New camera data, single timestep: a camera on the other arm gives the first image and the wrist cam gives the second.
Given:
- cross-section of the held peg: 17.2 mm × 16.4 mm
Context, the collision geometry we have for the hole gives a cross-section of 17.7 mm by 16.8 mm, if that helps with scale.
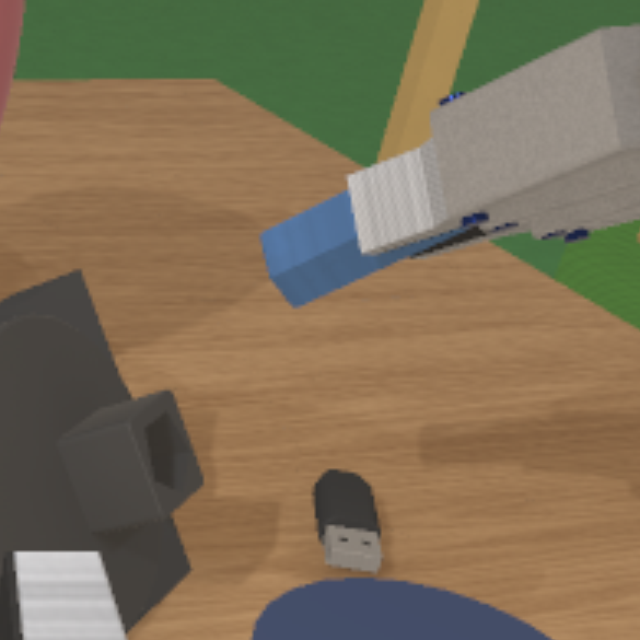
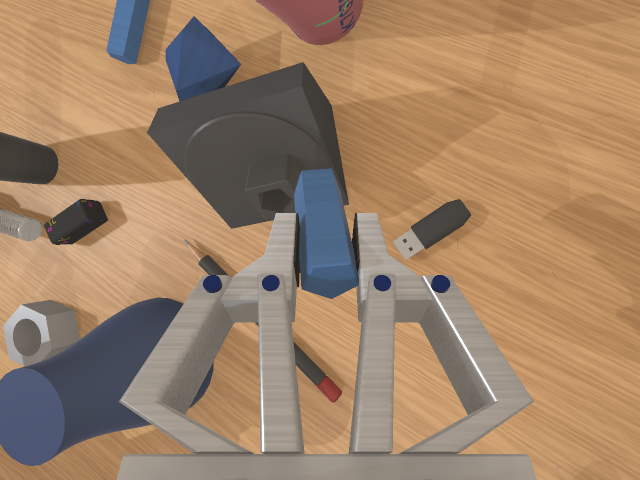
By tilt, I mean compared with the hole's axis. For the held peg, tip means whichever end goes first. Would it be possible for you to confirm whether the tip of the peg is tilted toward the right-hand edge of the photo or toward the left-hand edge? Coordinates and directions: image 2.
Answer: It is tilted toward the left-hand edge.
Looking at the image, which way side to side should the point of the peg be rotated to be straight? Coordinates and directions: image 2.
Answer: Right
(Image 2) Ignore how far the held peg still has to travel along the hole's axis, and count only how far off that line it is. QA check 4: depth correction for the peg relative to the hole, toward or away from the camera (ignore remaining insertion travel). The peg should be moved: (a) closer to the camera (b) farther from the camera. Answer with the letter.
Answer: b
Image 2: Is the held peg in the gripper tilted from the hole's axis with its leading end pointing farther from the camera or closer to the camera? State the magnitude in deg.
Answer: 9° farther
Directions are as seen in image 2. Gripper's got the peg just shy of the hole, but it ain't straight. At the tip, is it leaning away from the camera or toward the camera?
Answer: Away
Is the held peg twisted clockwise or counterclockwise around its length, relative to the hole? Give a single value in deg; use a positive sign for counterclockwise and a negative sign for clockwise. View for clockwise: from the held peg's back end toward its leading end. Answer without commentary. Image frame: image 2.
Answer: -18
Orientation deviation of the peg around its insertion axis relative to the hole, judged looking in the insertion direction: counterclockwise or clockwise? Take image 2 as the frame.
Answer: clockwise
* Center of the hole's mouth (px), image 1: (168, 452)
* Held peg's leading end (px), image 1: (278, 269)
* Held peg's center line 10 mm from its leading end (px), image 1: (324, 247)
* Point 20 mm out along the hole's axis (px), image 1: (255, 430)
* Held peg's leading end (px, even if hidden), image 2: (316, 185)
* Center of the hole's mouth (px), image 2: (275, 201)
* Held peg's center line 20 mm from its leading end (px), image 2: (322, 223)
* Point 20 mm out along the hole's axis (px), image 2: (271, 235)
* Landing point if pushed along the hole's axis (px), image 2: (317, 146)
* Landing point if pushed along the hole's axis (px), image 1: (186, 300)
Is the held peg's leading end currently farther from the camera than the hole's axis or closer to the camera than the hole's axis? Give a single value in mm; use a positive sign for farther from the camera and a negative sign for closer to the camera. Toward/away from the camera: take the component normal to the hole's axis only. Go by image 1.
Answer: +24.8
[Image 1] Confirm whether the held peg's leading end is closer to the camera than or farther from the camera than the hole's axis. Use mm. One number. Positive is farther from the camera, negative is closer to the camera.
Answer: +24.8
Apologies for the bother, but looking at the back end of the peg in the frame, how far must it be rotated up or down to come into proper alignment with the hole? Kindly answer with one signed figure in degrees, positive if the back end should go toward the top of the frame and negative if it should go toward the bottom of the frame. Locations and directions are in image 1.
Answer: -7°
